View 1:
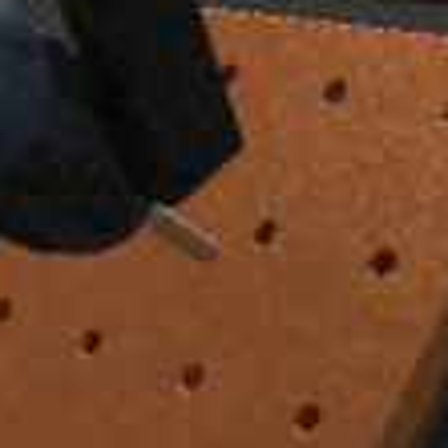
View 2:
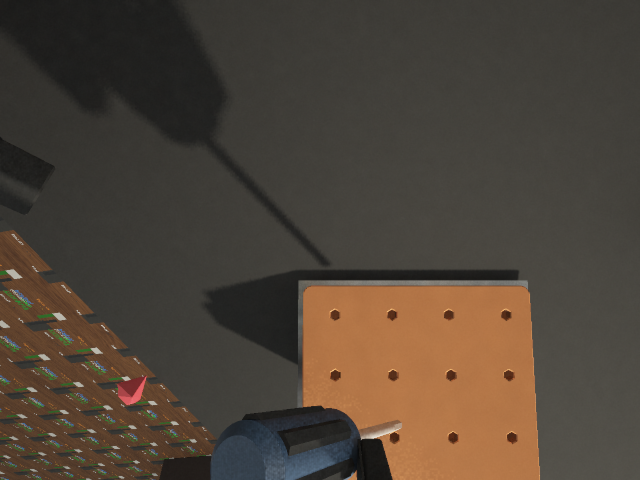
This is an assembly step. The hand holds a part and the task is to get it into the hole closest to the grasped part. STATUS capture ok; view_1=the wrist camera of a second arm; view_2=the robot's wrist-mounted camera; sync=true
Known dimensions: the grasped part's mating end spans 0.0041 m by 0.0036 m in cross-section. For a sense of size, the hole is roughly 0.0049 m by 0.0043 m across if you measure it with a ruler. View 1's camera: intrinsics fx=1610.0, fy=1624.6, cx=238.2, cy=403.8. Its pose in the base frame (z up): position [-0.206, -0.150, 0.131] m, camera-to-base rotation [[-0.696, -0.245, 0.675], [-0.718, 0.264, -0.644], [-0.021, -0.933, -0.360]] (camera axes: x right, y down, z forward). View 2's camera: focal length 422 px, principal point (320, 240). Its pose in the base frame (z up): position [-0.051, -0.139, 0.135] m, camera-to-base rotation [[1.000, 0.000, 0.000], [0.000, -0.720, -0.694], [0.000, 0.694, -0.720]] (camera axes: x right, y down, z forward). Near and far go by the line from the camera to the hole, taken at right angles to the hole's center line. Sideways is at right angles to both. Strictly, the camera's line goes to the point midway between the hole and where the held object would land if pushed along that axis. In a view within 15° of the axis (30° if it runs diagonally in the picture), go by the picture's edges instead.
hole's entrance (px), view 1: (263, 233)
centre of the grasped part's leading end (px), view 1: (208, 252)
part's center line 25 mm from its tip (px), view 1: (167, 225)
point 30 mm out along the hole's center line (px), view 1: (157, 142)
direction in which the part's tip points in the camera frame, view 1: [0.23, 0.07, 0.97]
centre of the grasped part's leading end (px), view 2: (398, 424)
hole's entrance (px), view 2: (394, 437)
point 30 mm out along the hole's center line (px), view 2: (408, 465)
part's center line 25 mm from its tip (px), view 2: (376, 431)
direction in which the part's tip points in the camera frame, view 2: [0.48, 0.27, 0.84]
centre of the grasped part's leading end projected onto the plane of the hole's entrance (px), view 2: (394, 417)
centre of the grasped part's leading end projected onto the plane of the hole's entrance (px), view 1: (240, 278)

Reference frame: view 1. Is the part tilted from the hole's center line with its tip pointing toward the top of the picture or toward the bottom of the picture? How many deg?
1 degree up

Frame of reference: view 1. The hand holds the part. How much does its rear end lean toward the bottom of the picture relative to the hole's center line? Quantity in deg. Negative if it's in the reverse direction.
1

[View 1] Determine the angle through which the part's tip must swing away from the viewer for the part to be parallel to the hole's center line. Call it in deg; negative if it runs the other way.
-31

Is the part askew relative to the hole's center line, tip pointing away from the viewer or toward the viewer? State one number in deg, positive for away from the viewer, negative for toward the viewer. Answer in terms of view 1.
31

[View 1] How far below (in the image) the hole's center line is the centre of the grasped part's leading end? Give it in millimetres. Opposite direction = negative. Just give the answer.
8

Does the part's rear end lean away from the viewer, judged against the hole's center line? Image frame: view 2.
no

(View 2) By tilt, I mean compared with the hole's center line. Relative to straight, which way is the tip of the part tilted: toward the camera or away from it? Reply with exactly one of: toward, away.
away
